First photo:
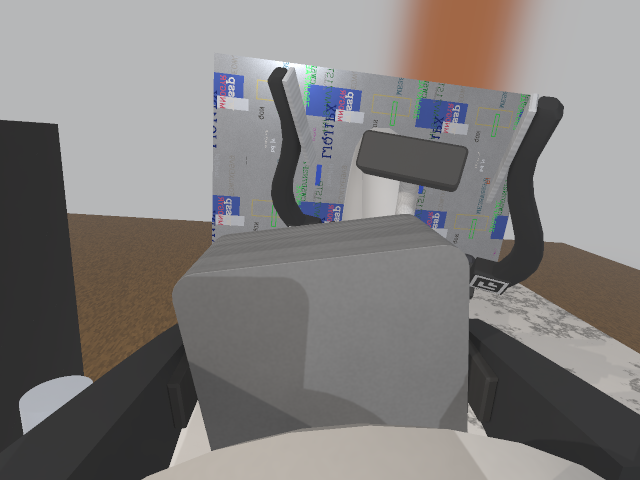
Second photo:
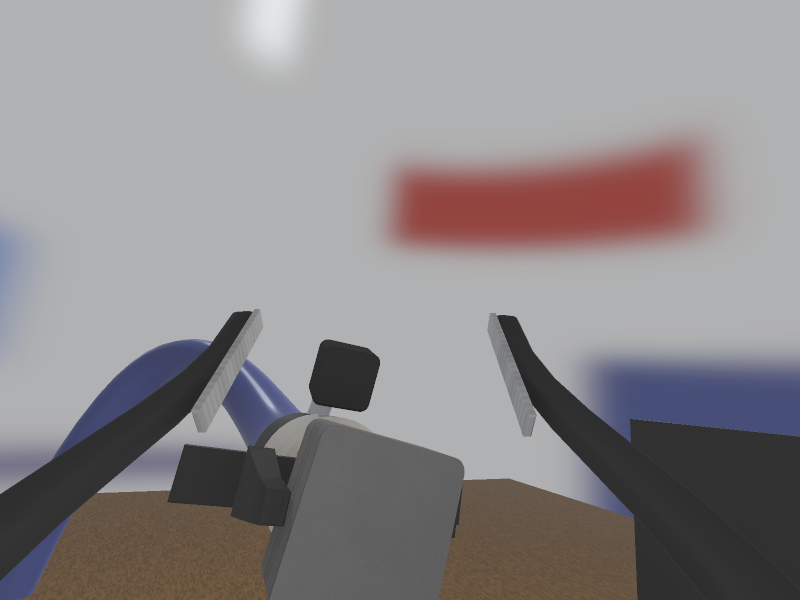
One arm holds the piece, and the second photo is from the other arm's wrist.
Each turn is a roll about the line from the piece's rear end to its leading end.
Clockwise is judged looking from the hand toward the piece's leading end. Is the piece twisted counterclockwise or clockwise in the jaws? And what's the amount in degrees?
6 degrees counterclockwise
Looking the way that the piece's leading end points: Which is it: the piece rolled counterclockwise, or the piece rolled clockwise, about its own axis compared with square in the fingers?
Counterclockwise
